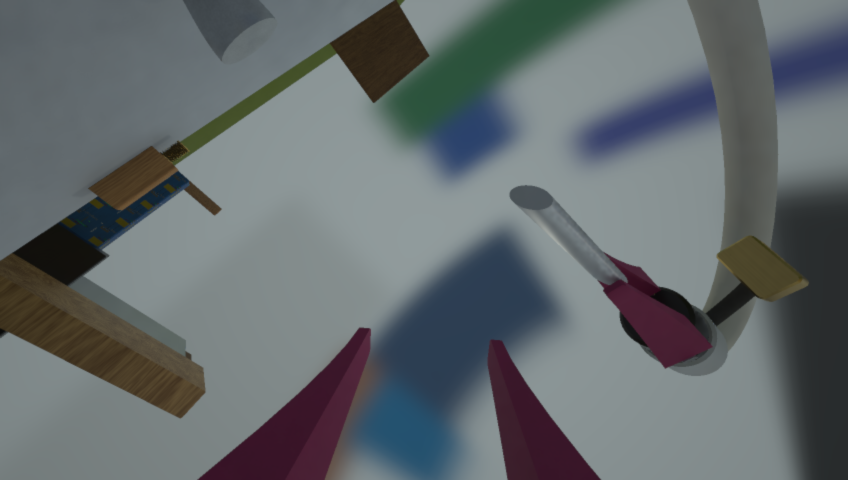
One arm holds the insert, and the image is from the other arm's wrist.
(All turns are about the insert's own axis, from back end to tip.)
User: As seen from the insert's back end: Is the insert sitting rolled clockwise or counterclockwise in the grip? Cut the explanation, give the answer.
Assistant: clockwise
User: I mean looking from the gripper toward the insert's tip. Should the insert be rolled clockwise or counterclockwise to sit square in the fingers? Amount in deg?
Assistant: 25° counterclockwise
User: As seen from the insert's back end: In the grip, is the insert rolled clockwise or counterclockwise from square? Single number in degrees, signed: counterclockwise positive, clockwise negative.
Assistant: -25
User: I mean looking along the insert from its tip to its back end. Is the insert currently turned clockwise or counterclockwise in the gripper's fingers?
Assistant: counterclockwise
